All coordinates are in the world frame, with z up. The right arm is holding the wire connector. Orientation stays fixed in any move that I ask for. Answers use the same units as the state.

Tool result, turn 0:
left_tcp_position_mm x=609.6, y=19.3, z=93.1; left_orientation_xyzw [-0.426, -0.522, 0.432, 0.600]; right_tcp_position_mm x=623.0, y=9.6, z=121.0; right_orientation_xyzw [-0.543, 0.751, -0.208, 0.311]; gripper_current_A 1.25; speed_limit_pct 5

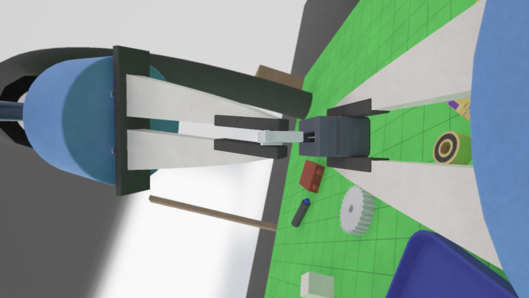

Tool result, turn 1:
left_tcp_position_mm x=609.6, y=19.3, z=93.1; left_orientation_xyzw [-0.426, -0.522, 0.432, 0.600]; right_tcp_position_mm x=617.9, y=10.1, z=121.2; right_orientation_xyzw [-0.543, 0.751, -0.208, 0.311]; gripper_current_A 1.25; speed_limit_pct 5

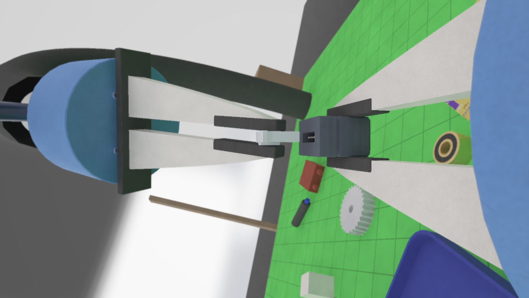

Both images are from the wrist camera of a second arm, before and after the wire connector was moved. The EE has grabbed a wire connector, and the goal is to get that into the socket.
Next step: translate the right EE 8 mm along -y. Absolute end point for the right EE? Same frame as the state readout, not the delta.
x=617.9, y=2.1, z=121.2
